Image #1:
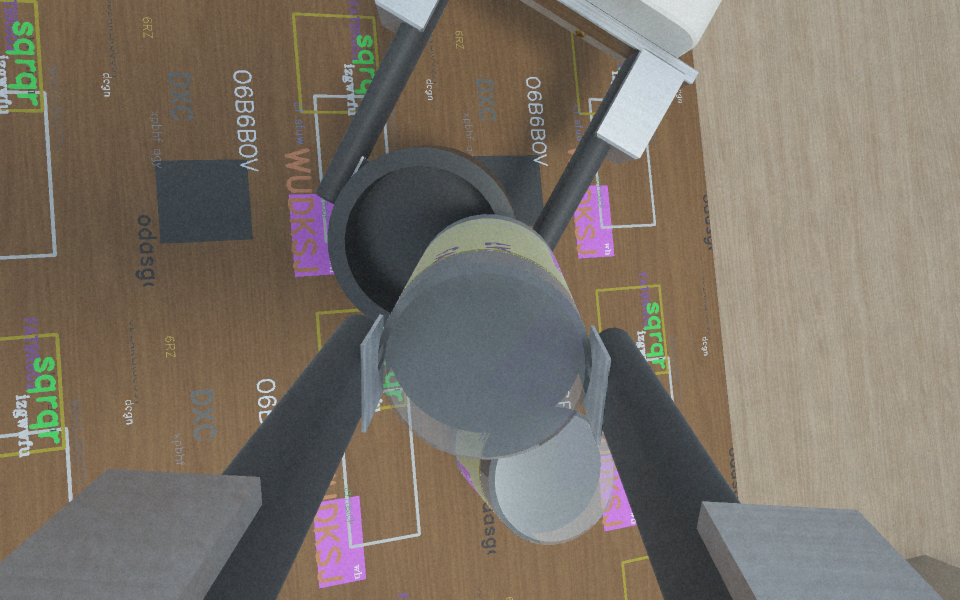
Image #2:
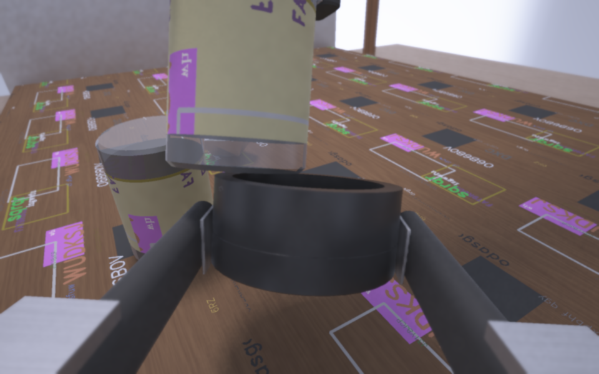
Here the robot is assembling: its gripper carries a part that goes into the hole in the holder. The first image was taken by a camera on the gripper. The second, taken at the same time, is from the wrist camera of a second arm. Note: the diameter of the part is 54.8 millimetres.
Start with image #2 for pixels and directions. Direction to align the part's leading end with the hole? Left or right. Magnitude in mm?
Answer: 28.6 mm right

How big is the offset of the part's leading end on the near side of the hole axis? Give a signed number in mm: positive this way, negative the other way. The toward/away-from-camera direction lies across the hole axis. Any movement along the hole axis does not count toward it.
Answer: -2.7

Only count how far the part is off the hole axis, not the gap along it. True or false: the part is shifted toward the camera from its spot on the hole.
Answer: False

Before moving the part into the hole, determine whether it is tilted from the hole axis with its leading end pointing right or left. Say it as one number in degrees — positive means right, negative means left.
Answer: 0.2

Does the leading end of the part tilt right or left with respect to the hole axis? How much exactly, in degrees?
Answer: 0.2° right

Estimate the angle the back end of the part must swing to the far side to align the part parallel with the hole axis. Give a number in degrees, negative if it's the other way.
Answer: -0.9

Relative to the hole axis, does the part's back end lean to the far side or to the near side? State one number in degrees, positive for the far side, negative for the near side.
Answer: 0.9
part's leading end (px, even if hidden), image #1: (488, 284)
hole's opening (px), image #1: (423, 246)
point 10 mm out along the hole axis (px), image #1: (419, 252)
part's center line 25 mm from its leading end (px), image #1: (487, 304)
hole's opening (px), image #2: (308, 179)
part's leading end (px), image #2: (237, 168)
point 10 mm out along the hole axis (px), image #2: (310, 154)
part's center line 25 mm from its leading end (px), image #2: (240, 106)
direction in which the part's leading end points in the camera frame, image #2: [-0.06, 0.99, 0.09]
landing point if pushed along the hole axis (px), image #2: (237, 174)
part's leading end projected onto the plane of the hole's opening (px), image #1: (488, 282)

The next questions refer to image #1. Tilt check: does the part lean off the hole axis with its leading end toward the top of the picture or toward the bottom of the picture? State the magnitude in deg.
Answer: 0.9° up
